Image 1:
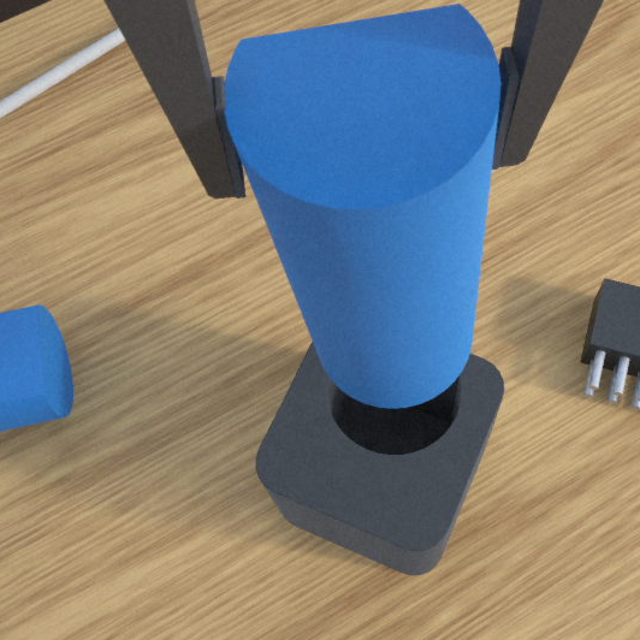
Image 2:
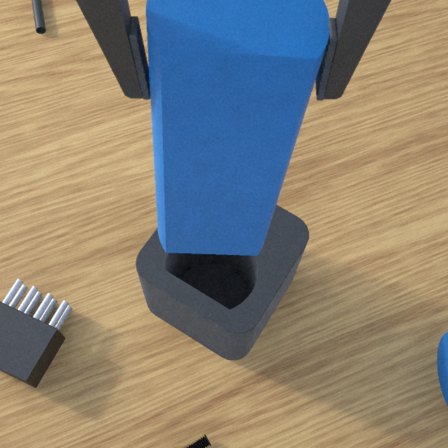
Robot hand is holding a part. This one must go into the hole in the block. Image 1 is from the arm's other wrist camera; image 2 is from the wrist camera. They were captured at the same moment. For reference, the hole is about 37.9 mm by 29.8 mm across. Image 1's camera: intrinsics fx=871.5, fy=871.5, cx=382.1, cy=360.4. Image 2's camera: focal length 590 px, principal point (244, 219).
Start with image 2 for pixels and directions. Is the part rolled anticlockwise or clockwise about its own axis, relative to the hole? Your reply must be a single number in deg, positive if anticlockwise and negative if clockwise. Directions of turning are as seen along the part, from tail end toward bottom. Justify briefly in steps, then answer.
Across its bottom, its midline runs from (157, 223) to (266, 227)
Matched to the hole, that would run from (167, 199) to (258, 253)
So it's rolled about 32° anticlockwise
So: +32
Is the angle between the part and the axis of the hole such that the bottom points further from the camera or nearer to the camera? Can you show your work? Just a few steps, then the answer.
Bottom at (212, 225)
50 mm back along its center line: (223, 142)
If it were straight, that would be at (214, 147)
The difference has a component of 6.1 px further from the camera
At about 3.16 px/mm, that's 6.1 / 3.16 = 1.9 mm
Its tail end leans asin(1.9 / 50) = 2° that way, so its bottom points nearer to the camera
So: nearer
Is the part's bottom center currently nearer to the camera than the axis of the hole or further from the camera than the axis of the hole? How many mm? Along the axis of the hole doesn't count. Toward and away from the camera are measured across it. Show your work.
Image 2: bottom at (212, 225), hole at (211, 268)
Image 1: bottom at (393, 332), hole at (394, 389)
Let g be the gap along the axis, d the offset away from image 2's camera, and s the offset to the right in image 2
s ≈ -0.1 mm
In image 2 it looks 14.5 mm out along the axis: 0.35 g + 0.94 d = 14.5
In image 1 it looks 13.6 mm out along the axis: 0.33 g - 0.94 d - 0.12 s = 13.6
Solving: g = 41.3 mm, d = 0.0 mm
So: 0.0 mm
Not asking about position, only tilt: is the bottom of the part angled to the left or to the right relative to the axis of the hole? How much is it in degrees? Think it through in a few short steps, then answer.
Bottom at (212, 225)
50 mm back along its center line: (223, 142)
If it were straight, that would be at (214, 147)
The difference has a component of 8.7 px to the right
At about 3.73 px/mm, that's 8.7 / 3.73 = 2.3 mm
Its tail end leans asin(2.3 / 50) = 3° that way, so its bottom points to the left
So: 3° left
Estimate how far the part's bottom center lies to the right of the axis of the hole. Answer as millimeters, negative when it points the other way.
-0.1
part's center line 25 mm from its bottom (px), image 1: (388, 291)
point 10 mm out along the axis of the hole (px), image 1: (394, 377)
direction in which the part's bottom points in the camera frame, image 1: [0.06, 0.32, 0.95]
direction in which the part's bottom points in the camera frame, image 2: [-0.10, 0.46, 0.88]
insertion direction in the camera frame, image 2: [-0.06, 0.43, 0.90]
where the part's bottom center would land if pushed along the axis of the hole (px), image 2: (211, 268)
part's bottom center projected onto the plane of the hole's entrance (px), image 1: (394, 389)
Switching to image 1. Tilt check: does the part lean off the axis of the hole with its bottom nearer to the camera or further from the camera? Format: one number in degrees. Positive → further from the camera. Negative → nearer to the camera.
+3
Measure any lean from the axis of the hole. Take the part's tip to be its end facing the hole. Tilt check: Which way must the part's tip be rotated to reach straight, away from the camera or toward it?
The tip must be rotated 3° toward the camera.
